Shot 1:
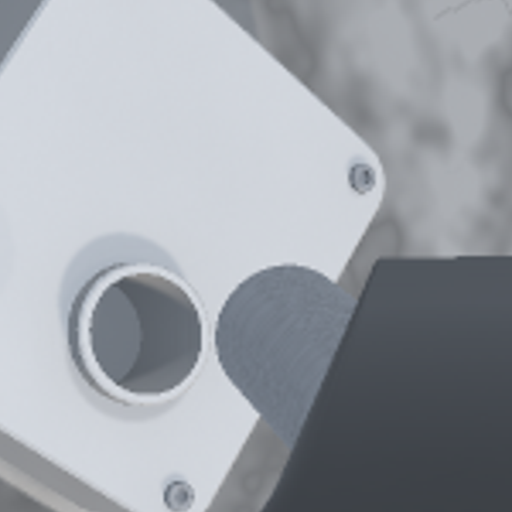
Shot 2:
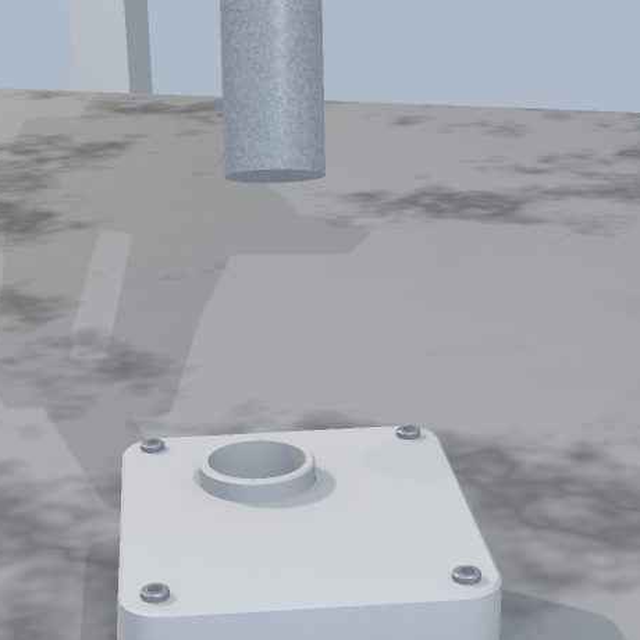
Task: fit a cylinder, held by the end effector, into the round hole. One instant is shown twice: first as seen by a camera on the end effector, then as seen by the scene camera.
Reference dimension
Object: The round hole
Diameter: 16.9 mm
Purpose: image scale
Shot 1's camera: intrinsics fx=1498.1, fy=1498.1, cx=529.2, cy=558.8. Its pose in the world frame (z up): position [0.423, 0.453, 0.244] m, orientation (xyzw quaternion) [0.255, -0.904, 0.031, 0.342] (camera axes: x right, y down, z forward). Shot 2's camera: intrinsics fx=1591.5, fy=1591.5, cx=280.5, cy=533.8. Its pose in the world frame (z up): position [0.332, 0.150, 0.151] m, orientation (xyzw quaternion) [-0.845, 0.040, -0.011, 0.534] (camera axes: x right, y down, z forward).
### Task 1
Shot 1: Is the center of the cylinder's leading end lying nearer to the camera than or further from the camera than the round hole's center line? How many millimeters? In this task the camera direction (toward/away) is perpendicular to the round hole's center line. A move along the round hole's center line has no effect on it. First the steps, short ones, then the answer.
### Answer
Shot 1: tip at (285, 335), round hole at (147, 334)
Shot 2: tip at (275, 176), round hole at (256, 459)
Let g be the gap along the axis, d the offset away from shot 1's camera, and s the offset downward in shot 1
s ≈ 0.0 mm
In shot 1 it looks 15.3 mm out along the axis: 0.43 g + 0.91 d = 15.3
In shot 2 it looks 45.1 mm out along the axis: 0.92 g - 0.23 d + 0.31 s = 45.1
Solving: g = 47.6 mm, d = -5.7 mm
Answer: 5.7 mm nearer
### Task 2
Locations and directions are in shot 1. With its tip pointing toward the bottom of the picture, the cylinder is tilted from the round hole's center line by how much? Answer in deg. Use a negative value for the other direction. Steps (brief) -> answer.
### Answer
Tip at (285, 335)
10 mm back along its center line: (312, 361)
If it were straight, that would be at (332, 335)
The difference has a component of 25.4 px toward the bottom of the picture
At about 9.31 px/mm, that's 25.4 / 9.31 = 2.7 mm
Its rear end leans asin(2.7 / 10) = 16° that way, so its tip points toward the top of the picture
Answer: -16
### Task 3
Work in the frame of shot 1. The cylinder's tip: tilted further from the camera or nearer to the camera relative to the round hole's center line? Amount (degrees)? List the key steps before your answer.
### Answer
Tip at (285, 335)
10 mm back along its center line: (312, 361)
If it were straight, that would be at (332, 335)
The difference has a component of 17.2 px nearer to the camera
At about 7.93 px/mm, that's 17.2 / 7.93 = 2.2 mm
Its rear end leans asin(2.2 / 10) = 13° that way, so its tip points further from the camera
Answer: 13 degrees further
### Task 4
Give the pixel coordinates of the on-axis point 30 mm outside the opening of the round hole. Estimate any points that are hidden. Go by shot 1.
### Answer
(252, 335)
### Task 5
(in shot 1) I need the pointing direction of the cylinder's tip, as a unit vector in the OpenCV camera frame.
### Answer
[-0.42, -0.40, 0.81]
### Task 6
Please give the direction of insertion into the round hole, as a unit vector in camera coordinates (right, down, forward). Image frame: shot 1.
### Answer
[-0.63, -0.12, 0.76]
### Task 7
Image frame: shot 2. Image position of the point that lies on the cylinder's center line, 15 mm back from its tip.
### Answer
(272, 80)
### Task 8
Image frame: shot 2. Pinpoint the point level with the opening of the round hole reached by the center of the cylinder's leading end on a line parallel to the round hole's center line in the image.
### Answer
(282, 451)
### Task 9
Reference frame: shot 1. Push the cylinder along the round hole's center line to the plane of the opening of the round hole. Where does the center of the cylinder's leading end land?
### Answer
(110, 333)
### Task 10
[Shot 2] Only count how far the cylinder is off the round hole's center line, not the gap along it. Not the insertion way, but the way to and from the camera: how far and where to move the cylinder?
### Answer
3.3 mm closer to the camera
